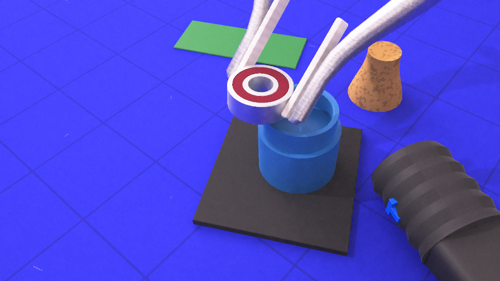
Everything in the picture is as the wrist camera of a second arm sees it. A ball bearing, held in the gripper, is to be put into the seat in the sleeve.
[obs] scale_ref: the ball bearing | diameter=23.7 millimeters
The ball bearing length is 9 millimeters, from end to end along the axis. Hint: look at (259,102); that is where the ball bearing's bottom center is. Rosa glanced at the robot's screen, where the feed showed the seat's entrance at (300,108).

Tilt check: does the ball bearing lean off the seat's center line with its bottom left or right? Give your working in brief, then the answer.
Bottom at (259,102)
10 mm back along its center line: (260,80)
If it were straight, that would be at (259,81)
The difference has a component of 1.5 px right
At about 2.86 px/mm, that's 1.5 / 2.86 = 0.5 mm
Its rear end leans asin(0.5 / 10) = 3° that way, so its bottom points left
So: Left
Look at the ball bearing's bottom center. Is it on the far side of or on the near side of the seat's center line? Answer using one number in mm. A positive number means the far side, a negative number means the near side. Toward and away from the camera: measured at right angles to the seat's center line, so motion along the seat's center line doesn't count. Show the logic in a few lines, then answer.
Bottom at (259,102), seat at (300,108)
Gap along the axis ≈ 4.7 mm
Pushed straight in, it lands at (259,111)
Its miss has a component of 3.8 px to the near side
Scale that way ≈ 1.87 px/mm
Offset = 3.8 / 1.87 = 2.0 mm
So: -2.0
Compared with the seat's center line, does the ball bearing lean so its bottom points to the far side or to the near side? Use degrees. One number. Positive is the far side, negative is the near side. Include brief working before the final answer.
Bottom at (259,102)
10 mm back along its center line: (260,80)
If it were straight, that would be at (259,81)
The difference has a component of 0.9 px to the far side
At about 1.88 px/mm, that's 0.9 / 1.88 = 0.5 mm
Its rear end leans asin(0.5 / 10) = 3° that way, so its bottom points to the near side
So: -3
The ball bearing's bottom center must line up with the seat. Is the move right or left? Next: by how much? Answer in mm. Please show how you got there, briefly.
Bottom at (259,102), seat at (300,108)
Gap along the axis ≈ 4.7 mm
Pushed straight in, it lands at (259,111)
Its miss has a component of 40.7 px left
Scale that way ≈ 2.68 px/mm
Offset = 40.7 / 2.68 = 15.2 mm
So: Right, 15.2 mm
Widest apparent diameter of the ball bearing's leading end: 64 px
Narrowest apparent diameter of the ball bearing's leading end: 42 px
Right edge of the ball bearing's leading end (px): (292,104)
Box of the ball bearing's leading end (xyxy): [227, 82, 292, 124]
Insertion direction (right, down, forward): [0.03, 0.67, 0.74]
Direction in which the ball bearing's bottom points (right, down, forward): [-0.02, 0.70, 0.72]
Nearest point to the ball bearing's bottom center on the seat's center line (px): (301,99)
